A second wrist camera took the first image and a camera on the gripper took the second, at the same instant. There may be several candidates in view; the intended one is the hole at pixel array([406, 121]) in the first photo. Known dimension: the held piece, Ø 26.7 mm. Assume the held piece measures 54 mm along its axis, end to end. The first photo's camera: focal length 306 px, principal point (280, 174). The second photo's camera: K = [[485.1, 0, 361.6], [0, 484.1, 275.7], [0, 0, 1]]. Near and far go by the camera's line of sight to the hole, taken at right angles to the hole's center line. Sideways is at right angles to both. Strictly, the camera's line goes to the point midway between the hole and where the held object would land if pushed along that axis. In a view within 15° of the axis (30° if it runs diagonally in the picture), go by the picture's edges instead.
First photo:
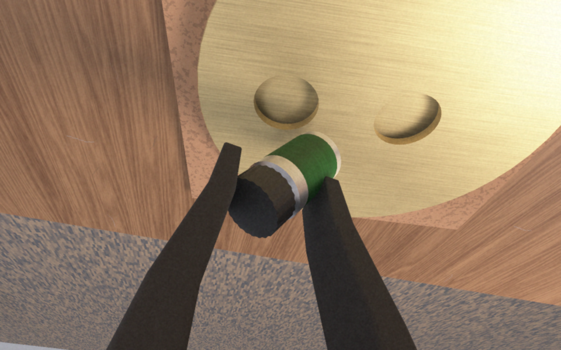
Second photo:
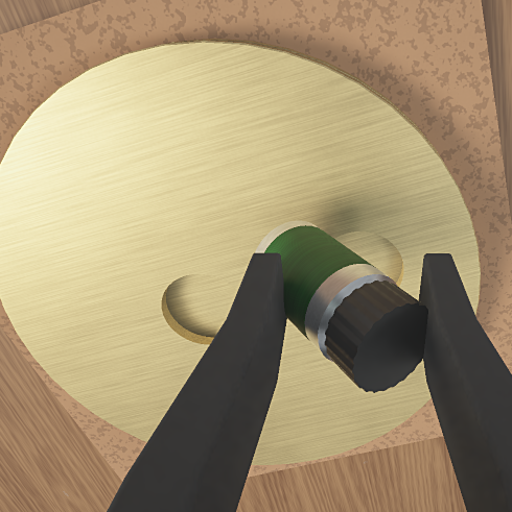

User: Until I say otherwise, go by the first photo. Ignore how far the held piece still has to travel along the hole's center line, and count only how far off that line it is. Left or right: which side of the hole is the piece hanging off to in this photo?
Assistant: left

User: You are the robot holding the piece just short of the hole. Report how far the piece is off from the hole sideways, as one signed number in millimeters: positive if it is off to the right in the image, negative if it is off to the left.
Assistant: -44.5 mm

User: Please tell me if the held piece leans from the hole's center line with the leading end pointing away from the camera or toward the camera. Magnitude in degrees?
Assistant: Away, 26°

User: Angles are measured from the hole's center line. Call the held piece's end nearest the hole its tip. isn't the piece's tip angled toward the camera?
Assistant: no

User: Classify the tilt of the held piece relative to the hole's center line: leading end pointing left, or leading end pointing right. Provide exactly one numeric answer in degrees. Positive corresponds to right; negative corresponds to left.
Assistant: 23

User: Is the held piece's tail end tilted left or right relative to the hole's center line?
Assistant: Left
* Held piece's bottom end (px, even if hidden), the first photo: (317, 155)
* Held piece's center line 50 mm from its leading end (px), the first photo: (255, 204)
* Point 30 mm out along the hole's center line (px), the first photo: (422, 165)
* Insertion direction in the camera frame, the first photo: [0.06, -0.74, 0.67]
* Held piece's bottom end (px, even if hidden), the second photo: (288, 257)
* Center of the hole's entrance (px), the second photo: (204, 310)
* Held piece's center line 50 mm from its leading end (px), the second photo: (385, 340)
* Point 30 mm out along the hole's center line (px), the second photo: (179, 363)
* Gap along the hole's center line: 13.3 mm
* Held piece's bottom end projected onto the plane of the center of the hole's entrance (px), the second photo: (292, 240)
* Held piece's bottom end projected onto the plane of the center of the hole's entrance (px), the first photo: (316, 138)

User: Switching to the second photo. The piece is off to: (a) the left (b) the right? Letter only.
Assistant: b

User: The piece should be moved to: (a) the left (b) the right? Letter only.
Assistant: a
